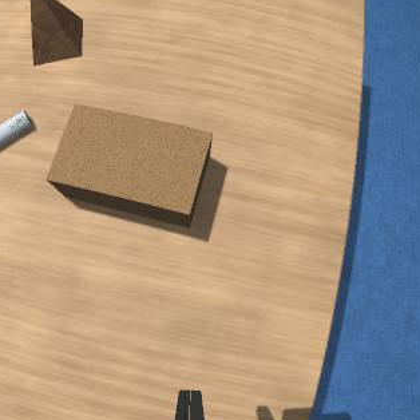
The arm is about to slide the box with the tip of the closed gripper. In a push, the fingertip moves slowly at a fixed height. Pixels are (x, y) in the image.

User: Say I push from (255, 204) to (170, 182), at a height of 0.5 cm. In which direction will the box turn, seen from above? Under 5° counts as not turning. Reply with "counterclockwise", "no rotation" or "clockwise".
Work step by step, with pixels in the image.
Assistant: In the image, it goes mostly left.
The center of mass is at (132, 165). Projected to the push's height, it's at (135, 173).
The push's line passes through the center of mass.
Pushing left, through the center of mass, slides it with almost no turn.
Answer: no rotation
